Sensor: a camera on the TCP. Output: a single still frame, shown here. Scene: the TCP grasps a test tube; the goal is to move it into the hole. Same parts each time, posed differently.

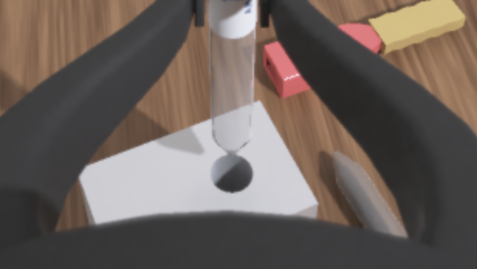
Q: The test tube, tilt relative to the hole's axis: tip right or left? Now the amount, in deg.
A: 0 degrees

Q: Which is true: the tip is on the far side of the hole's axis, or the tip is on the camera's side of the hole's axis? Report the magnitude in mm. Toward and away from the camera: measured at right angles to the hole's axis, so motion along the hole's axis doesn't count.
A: 0 mm

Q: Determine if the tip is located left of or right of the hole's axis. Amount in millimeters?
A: 0 mm

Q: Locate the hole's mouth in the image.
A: (231, 173)

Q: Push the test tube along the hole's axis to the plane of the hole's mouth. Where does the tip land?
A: (231, 173)

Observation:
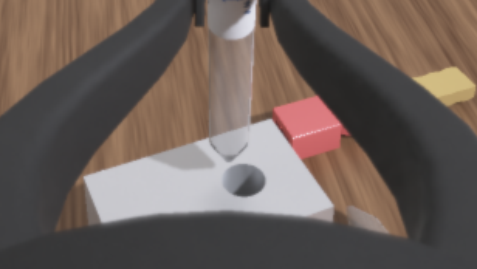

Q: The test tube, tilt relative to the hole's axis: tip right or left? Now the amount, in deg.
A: Left, 1 degree

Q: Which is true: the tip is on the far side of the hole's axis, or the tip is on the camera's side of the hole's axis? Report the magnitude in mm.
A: Far side, 2 mm

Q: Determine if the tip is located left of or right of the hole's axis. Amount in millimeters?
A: Left, 4 mm

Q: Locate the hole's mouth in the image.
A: (243, 180)

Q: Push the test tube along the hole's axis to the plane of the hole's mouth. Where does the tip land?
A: (228, 174)

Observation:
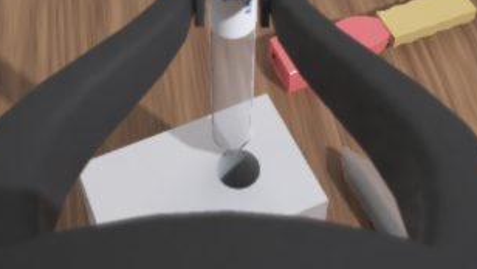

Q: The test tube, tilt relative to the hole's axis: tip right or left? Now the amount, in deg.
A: 0 degrees

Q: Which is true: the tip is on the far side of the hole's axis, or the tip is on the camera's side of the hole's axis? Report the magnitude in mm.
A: Far side, 4 mm

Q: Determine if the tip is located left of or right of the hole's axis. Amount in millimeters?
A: Left, 2 mm

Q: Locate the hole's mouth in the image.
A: (238, 168)

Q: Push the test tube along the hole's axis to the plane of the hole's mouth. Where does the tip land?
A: (231, 154)
